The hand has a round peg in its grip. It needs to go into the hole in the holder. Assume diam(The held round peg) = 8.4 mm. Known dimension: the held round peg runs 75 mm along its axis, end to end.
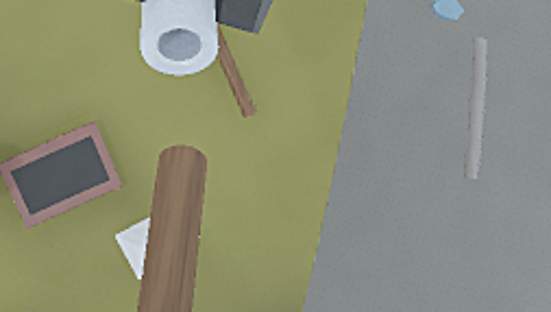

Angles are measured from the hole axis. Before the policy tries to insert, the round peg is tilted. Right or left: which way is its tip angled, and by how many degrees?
Right, 7 degrees
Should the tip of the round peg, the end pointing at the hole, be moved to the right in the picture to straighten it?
No
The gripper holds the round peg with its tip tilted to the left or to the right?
The tip is tilted to the right.
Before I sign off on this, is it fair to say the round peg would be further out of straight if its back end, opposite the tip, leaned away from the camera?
Yes
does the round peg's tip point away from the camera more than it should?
no
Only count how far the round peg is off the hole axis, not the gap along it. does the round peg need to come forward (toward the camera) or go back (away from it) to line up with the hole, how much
forward, 2 mm
